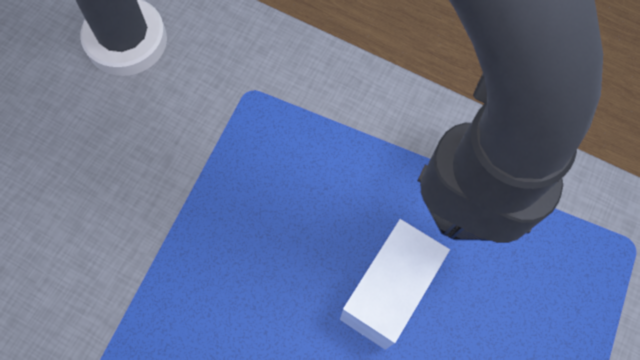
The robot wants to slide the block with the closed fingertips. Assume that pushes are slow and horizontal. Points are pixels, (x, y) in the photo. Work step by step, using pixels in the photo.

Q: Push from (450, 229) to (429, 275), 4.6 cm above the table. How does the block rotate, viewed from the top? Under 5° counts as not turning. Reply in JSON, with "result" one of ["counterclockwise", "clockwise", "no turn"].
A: Center of mass: (392, 286)
Looking along the push, its line passes 2.6 cm left of the center of mass.
Pushing on the left turns it clockwise.
Answer: {"result": "clockwise"}
